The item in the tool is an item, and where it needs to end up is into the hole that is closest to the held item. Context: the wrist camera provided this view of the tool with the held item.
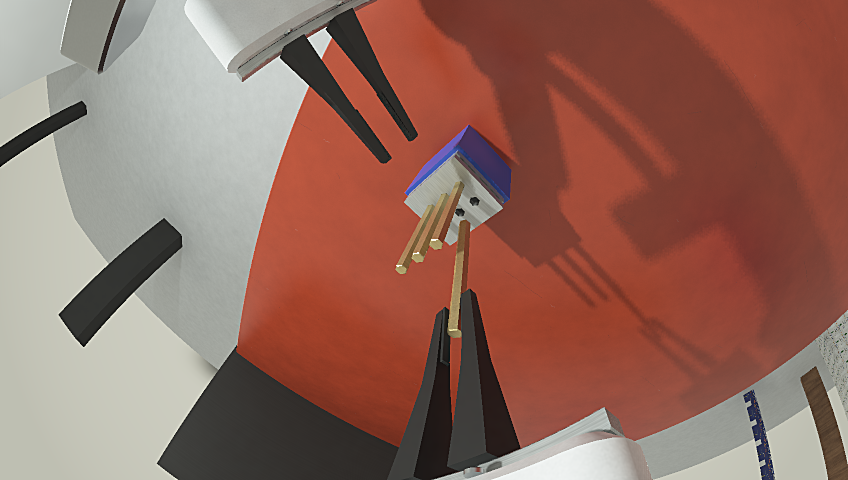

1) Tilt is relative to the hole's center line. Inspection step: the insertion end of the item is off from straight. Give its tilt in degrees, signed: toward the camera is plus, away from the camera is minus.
3°

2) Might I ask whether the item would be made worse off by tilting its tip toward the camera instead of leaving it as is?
Yes

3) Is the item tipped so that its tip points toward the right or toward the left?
Its tip points toward the left.

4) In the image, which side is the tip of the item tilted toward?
Left

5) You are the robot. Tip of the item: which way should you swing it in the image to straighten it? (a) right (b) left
a

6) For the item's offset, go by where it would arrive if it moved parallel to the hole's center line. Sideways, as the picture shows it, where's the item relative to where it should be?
Too far left

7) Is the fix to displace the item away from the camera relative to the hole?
Yes
